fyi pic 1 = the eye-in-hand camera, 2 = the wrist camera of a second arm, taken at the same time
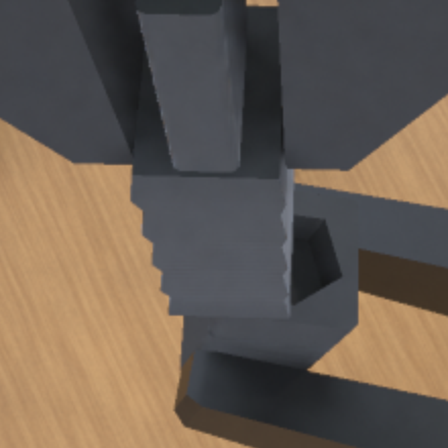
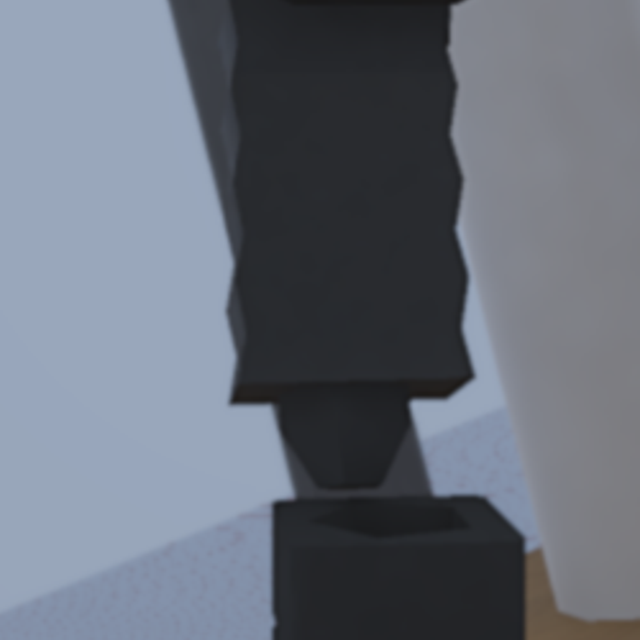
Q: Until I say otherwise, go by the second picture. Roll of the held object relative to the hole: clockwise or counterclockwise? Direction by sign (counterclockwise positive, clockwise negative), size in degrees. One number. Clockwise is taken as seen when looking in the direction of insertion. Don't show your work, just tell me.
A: 0
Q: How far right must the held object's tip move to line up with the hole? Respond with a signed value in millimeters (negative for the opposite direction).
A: 3
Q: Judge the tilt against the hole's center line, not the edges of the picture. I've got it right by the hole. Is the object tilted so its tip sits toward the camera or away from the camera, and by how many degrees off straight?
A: Tip toward the camera, 16°
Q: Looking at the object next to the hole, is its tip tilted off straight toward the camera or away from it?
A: Its tip is tilted off toward the camera.
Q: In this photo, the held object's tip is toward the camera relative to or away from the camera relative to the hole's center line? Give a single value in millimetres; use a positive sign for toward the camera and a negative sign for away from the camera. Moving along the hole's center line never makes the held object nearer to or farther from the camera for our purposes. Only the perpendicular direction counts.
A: -6
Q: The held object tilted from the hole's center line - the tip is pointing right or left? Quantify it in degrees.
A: right, 3°
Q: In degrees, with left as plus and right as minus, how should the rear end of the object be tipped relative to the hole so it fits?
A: -3°
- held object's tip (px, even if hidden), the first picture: (236,261)
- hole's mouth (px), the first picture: (294,254)
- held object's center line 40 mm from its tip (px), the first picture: (206,49)
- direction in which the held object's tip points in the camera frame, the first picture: [0.03, 0.47, 0.88]
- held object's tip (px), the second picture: (352,487)
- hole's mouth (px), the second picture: (393,519)
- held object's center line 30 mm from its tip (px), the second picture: (332,41)
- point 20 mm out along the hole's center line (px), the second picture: (393,190)
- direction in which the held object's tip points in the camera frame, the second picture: [0.04, 0.96, -0.28]
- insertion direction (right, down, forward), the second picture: [0.00, 1.00, 0.00]
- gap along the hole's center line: 1 mm
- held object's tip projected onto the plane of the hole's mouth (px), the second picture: (352,499)
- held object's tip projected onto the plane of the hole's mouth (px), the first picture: (234,263)
